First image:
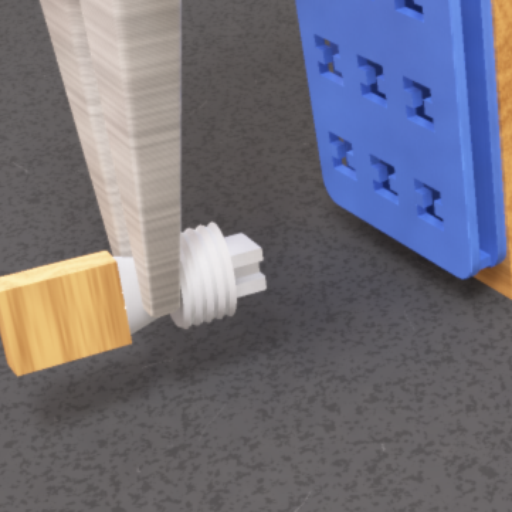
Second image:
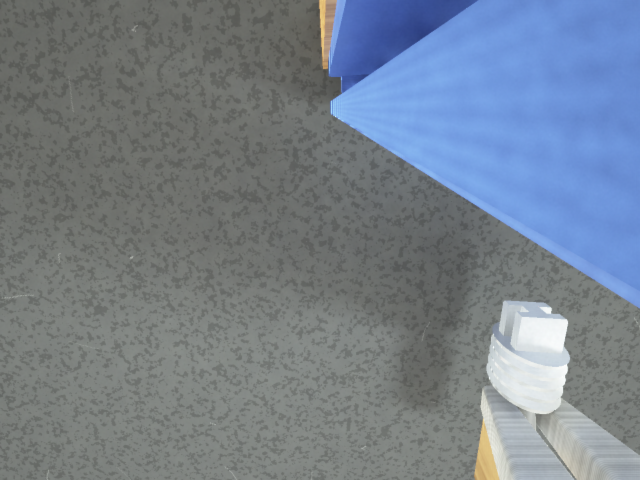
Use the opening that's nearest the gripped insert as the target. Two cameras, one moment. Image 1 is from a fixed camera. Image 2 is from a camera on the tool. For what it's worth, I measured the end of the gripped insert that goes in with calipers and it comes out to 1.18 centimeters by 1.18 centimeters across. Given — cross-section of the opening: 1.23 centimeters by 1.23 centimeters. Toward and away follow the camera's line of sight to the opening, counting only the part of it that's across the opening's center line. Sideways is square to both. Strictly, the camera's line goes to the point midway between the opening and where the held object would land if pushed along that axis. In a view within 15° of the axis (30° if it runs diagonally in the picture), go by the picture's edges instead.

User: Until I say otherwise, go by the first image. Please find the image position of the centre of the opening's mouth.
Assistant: [428, 204]
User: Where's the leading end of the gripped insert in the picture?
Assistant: [255, 260]
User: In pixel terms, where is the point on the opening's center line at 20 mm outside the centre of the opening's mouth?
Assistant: [370, 230]
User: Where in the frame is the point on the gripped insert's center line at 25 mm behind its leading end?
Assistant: [164, 285]
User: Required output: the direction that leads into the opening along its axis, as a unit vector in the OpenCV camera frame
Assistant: [0.77, -0.43, 0.47]
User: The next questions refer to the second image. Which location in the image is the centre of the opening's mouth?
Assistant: [575, 100]
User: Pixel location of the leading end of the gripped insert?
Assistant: [534, 309]
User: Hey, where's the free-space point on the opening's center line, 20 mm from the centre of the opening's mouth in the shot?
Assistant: [563, 185]
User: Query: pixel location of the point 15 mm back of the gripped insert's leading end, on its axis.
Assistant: [525, 359]
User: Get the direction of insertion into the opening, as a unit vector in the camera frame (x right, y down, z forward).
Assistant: [-0.06, -0.95, -0.32]
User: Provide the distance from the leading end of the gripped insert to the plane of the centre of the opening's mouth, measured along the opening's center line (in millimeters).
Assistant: 53.5
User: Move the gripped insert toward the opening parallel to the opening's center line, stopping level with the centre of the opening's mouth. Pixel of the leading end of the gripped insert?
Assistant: [561, 101]
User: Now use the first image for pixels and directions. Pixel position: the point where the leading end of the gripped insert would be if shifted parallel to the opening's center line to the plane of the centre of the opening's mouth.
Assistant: [417, 190]
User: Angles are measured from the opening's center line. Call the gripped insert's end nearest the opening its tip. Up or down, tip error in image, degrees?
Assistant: Down 8°
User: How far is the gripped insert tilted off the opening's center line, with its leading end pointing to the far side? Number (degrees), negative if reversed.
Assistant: -2
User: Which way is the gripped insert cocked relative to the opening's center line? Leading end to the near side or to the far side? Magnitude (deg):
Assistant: 2° to the near side
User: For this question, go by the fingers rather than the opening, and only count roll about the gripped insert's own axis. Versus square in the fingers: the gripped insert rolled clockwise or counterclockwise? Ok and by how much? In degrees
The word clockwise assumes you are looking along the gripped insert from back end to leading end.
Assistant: 3° counterclockwise
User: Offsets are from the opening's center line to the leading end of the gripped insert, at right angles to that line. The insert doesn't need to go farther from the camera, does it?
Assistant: No, it doesn't.
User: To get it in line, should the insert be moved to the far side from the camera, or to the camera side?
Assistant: To the camera side, 2.7 mm.
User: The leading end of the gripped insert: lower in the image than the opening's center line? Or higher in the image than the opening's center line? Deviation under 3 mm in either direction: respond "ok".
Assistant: Higher
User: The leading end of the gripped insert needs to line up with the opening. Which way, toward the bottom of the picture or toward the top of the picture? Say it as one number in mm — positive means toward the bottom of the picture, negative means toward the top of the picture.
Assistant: 4.7
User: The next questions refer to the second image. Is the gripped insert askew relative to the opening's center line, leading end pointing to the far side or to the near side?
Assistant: Far side
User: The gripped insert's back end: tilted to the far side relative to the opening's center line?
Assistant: No
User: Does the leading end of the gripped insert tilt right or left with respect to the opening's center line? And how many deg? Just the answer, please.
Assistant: 2° right
